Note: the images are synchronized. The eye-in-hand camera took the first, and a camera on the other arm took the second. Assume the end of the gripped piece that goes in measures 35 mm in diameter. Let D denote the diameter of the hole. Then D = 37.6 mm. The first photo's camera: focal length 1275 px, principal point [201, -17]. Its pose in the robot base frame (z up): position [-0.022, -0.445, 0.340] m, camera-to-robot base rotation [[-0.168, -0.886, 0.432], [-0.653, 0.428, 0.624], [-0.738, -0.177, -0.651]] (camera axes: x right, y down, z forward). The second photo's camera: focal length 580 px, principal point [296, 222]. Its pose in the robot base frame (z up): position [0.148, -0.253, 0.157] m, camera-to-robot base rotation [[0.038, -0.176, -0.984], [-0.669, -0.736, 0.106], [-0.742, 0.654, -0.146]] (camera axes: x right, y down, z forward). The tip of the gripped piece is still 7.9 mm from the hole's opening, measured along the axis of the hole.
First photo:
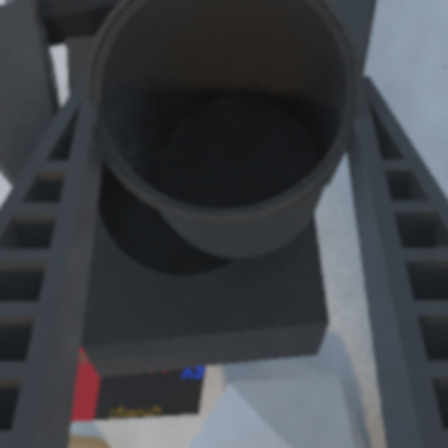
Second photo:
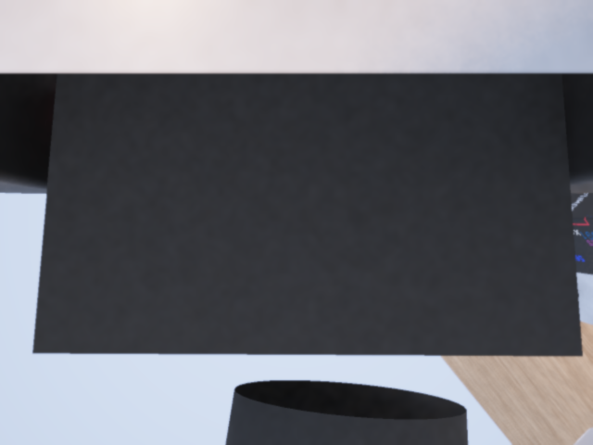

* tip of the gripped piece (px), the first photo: [239, 173]
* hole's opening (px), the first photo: [184, 187]
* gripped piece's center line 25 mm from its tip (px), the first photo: [232, 139]
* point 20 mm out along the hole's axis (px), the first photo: [181, 158]
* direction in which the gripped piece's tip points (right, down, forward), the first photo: [0.08, 0.39, 0.92]
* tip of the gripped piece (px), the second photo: [348, 396]
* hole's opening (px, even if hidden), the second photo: [273, 343]
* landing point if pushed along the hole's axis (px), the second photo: [347, 343]
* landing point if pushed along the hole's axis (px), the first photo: [239, 184]
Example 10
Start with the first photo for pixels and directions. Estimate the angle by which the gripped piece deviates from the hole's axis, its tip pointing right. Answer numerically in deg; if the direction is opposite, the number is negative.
3
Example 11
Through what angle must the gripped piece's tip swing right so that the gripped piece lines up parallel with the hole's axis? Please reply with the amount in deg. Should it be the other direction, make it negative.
-3
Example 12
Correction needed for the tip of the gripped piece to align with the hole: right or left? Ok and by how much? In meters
left, 0.0117 m
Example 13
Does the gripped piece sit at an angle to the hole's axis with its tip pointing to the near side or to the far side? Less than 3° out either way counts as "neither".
neither
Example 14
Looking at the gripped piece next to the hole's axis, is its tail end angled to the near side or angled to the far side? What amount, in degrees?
near side, 2°
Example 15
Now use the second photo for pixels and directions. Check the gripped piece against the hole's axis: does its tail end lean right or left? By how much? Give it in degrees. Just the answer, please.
left, 4°
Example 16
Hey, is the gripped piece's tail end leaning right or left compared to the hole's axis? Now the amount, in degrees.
left, 4°
